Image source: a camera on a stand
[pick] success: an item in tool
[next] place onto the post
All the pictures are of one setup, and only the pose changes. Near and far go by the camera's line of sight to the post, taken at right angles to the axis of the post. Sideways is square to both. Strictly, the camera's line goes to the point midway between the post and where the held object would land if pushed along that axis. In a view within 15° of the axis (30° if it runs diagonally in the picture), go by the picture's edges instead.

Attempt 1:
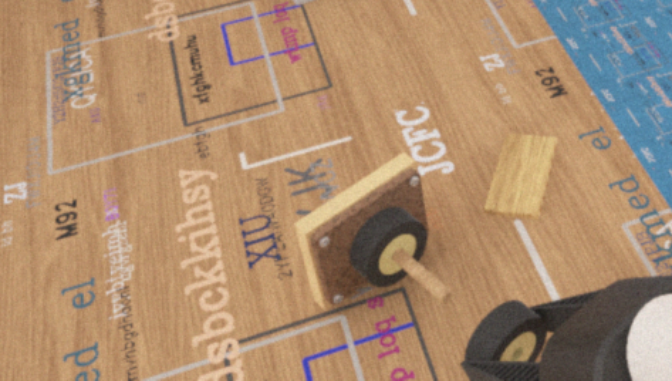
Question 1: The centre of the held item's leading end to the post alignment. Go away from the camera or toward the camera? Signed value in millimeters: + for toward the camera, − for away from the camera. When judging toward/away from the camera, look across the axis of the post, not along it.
-3.5
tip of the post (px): [447, 297]
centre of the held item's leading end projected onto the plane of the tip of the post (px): [446, 293]
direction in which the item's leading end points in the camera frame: [-0.69, -0.42, 0.59]

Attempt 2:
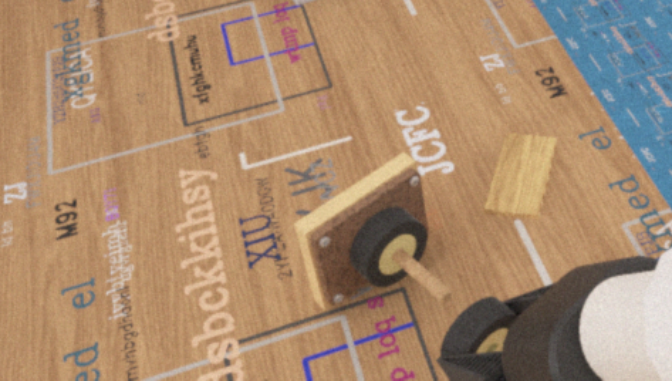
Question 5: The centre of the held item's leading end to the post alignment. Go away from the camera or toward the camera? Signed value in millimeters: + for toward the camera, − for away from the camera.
4.3
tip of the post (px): [447, 297]
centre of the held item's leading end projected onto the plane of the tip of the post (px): [444, 307]
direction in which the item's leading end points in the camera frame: [-0.69, -0.45, 0.56]
